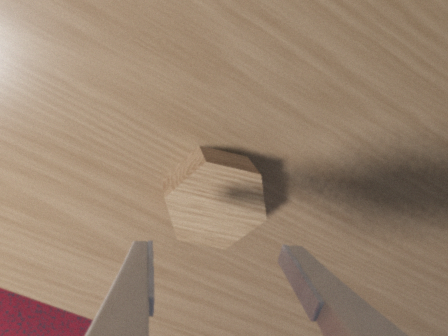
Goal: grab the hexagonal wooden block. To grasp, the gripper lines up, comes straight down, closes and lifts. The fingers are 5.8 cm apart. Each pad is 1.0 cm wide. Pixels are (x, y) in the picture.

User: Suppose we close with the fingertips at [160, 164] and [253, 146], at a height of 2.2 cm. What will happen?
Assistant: A finger catches its edge, and pushes it aside.
